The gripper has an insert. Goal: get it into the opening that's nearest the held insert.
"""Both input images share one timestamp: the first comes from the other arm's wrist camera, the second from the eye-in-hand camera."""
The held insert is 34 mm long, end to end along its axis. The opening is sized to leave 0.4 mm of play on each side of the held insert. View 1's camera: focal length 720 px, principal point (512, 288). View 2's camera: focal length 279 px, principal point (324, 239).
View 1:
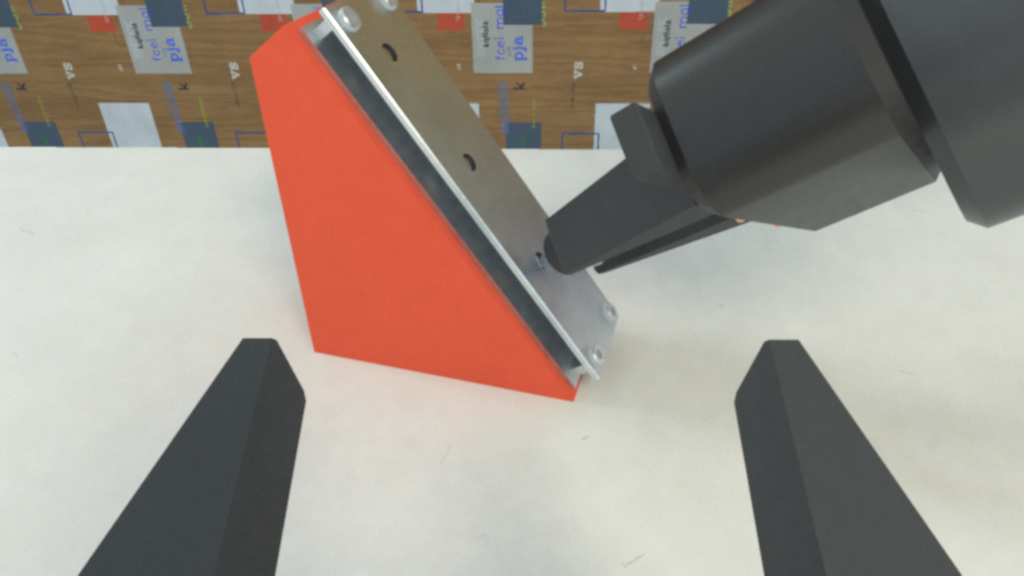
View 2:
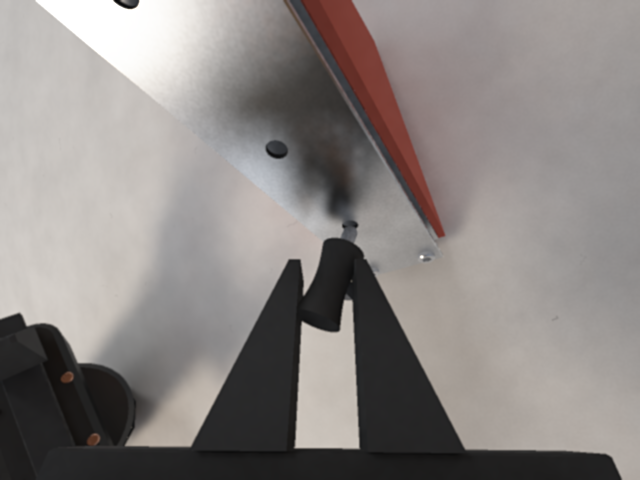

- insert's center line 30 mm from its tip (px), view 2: (320, 308)
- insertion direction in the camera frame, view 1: [-0.77, 0.36, 0.53]
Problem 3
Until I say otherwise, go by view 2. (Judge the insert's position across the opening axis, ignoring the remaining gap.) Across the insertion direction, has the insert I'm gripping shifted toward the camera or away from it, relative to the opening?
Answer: It has shifted away from the camera.
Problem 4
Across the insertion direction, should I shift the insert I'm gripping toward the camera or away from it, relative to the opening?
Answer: I should shift it toward the camera.
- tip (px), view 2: (351, 229)
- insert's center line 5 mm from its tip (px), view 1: (554, 257)
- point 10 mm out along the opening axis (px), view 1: (567, 247)
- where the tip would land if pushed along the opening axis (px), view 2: (351, 227)
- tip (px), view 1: (545, 262)
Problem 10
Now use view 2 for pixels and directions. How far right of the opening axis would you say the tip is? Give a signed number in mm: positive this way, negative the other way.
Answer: +0.4
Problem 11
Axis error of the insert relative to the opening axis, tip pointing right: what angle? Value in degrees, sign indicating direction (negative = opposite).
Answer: +20
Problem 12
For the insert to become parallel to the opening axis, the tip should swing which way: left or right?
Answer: left
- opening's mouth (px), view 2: (350, 225)
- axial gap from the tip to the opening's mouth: 0.8 mm
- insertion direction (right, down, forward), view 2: [0.01, -0.82, 0.57]
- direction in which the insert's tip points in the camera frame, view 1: [-0.54, 0.32, 0.78]
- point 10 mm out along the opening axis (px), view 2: (351, 250)
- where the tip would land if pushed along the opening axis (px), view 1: (543, 263)
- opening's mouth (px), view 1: (541, 260)
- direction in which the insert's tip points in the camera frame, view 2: [0.34, -0.78, 0.52]
